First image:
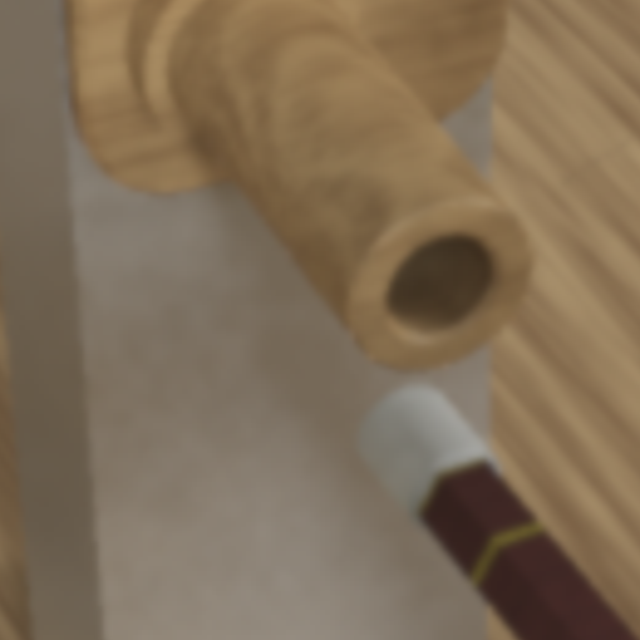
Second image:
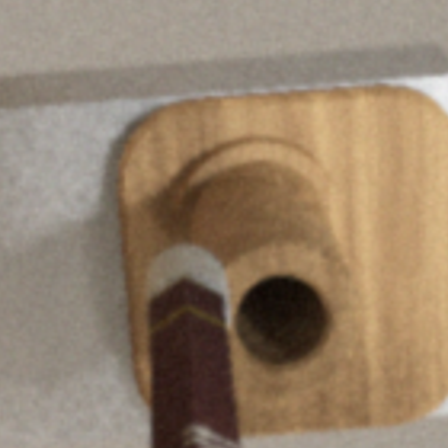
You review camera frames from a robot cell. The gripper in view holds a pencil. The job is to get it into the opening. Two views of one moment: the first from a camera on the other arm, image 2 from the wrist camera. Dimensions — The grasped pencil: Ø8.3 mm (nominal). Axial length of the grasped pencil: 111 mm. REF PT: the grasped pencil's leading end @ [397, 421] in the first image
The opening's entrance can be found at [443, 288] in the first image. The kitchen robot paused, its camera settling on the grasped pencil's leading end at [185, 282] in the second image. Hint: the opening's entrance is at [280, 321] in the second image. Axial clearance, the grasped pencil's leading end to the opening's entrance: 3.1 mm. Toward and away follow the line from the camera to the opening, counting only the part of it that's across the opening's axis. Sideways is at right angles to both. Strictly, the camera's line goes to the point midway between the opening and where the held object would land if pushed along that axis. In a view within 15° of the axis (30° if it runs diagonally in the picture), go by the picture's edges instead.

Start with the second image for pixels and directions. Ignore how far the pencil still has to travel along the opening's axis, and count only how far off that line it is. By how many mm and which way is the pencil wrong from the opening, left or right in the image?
9.0 mm left

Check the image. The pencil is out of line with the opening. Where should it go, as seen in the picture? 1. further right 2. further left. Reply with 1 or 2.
1

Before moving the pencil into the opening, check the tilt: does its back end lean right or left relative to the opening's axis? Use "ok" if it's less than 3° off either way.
ok

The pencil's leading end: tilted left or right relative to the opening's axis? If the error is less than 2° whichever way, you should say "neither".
neither

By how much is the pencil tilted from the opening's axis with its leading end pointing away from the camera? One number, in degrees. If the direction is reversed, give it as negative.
-2

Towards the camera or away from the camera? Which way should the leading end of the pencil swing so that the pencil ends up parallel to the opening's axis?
Away

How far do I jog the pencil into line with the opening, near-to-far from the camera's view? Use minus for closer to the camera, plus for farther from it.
+6.6 mm

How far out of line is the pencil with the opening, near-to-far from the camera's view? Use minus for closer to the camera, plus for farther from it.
-6.6 mm

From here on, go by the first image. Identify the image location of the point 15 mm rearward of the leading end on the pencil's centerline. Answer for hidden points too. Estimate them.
[484, 526]

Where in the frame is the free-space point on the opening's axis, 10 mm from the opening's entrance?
[497, 355]

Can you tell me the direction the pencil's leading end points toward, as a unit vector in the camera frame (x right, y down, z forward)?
[-0.51, -0.53, 0.68]

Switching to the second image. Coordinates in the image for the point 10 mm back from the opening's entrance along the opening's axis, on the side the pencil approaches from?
[287, 350]

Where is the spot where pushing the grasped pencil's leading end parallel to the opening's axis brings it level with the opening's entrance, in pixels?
[185, 274]

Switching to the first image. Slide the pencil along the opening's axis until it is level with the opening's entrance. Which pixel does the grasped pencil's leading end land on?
[381, 400]

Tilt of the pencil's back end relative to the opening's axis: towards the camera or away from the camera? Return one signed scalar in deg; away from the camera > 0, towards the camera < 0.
2

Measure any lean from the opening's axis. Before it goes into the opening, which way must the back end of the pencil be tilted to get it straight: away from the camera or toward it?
The back end must be tilted 2° toward the camera.
